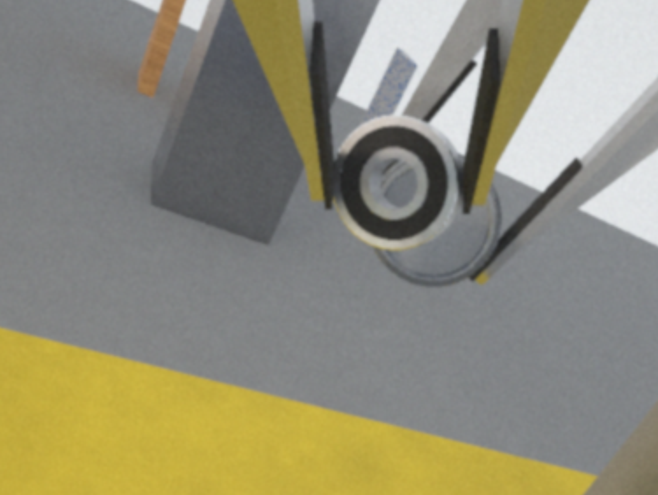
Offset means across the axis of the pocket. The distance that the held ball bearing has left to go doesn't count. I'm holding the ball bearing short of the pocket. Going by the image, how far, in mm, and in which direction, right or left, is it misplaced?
6.2 mm, left

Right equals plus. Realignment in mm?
6.2 mm

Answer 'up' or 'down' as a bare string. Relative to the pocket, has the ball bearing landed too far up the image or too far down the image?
up

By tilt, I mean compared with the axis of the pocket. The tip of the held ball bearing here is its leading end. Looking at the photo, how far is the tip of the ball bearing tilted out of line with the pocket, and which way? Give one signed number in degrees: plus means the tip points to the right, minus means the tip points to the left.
10°

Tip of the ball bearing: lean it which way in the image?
Left
